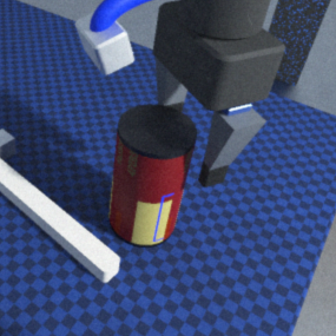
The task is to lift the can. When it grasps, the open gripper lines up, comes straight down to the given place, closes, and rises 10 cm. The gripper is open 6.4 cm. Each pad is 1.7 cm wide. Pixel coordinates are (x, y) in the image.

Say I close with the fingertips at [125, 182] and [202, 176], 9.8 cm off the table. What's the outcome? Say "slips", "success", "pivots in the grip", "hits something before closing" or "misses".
slips
